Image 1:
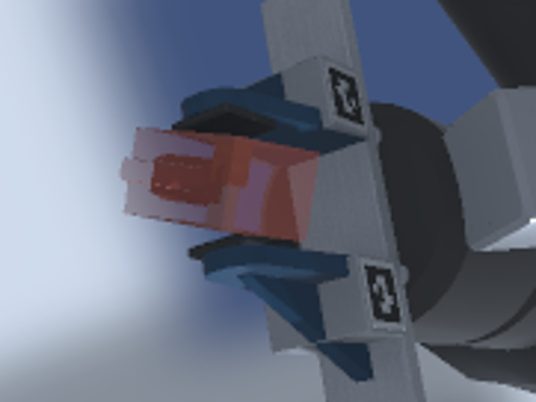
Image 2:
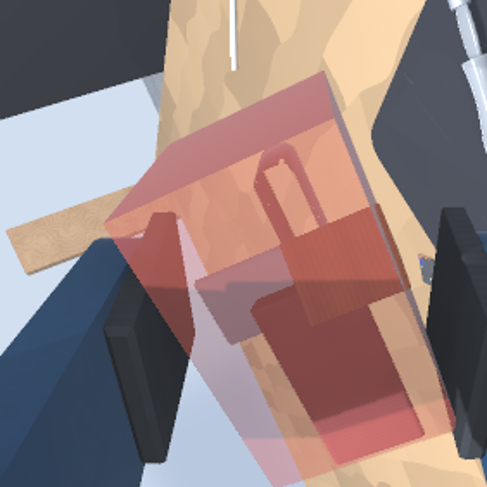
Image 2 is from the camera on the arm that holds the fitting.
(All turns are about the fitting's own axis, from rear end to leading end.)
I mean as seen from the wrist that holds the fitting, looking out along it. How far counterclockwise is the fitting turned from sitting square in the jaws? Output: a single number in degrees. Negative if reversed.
23
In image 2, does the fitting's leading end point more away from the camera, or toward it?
Away
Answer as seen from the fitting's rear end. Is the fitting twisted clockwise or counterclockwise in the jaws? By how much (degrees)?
23° counterclockwise
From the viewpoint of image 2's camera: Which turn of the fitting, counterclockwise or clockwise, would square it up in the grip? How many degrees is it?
23° clockwise
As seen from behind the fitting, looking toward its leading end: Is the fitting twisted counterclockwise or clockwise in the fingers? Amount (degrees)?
23° counterclockwise
